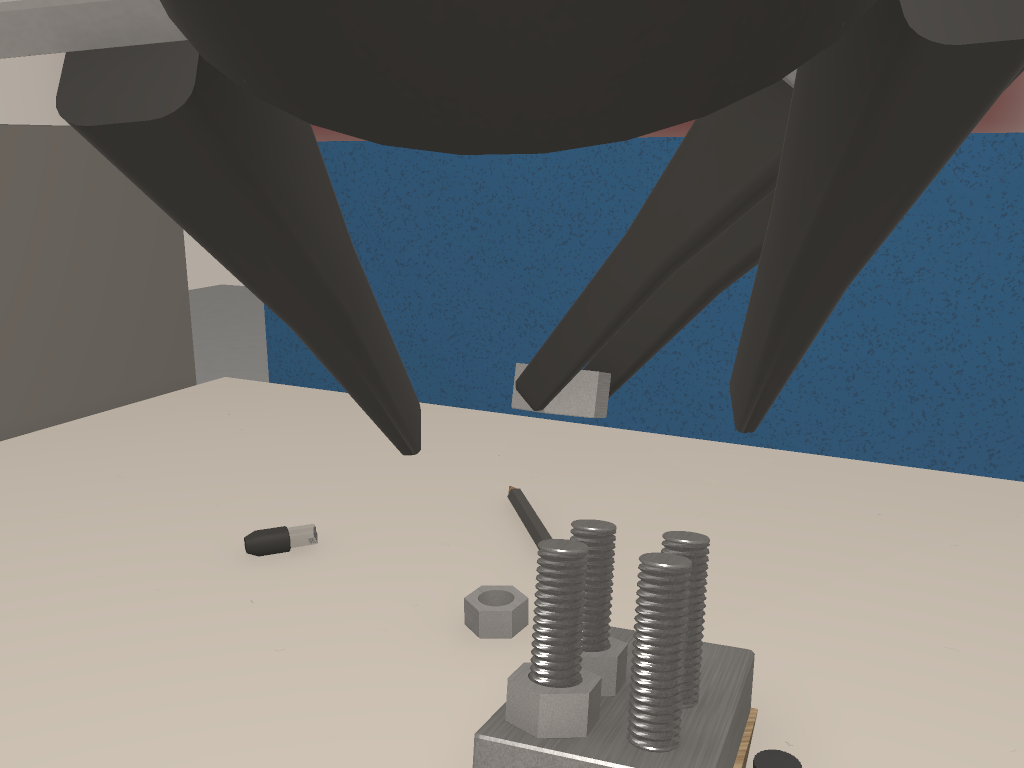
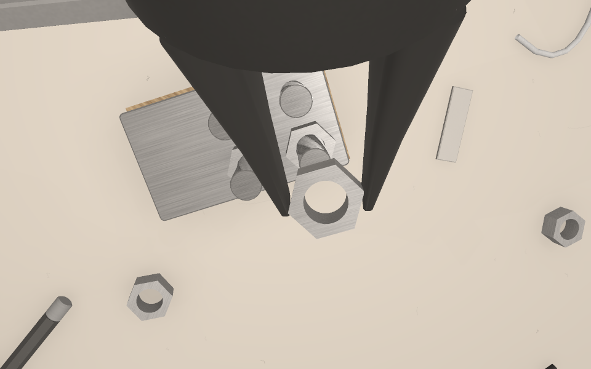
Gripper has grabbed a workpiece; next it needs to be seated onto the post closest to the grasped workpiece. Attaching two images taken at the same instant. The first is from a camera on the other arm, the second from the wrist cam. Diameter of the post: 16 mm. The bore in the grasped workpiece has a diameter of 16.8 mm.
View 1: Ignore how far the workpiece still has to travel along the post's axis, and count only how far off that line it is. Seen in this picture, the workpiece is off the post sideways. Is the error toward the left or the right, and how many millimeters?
Toward the left, 3.7 mm
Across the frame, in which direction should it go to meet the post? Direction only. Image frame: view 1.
right
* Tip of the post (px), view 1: [563, 544]
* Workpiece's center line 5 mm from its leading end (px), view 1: [561, 396]
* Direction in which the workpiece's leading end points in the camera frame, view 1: [-0.11, 0.99, 0.01]
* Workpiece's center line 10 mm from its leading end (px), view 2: [325, 199]
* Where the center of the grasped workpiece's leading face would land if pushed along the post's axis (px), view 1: [551, 543]
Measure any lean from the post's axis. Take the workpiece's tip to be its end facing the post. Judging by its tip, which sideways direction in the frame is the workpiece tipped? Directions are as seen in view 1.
Left
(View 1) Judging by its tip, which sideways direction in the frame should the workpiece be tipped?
Right
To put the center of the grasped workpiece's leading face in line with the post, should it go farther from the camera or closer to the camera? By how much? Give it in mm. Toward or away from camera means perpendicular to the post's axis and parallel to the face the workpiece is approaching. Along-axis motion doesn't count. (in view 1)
0.8 mm closer
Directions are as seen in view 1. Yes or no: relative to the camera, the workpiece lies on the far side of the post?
Yes
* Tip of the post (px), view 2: [315, 164]
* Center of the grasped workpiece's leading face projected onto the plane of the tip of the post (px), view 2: [318, 171]
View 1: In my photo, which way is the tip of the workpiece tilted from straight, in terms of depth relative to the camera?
Toward the camera
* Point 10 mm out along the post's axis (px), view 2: [316, 168]
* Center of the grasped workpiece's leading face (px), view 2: [325, 193]
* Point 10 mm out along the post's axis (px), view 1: [565, 511]
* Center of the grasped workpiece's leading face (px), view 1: [559, 413]
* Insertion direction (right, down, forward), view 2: [-0.02, -0.25, 0.97]
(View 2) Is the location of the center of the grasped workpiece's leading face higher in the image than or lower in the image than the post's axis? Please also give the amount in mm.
3.5 mm lower
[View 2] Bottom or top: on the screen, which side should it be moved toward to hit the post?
top
